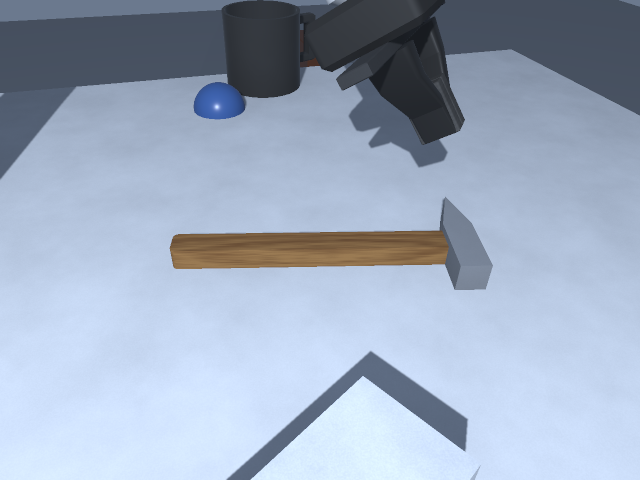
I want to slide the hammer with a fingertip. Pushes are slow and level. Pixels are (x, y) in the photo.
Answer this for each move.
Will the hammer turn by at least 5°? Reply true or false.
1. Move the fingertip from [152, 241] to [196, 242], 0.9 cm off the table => false
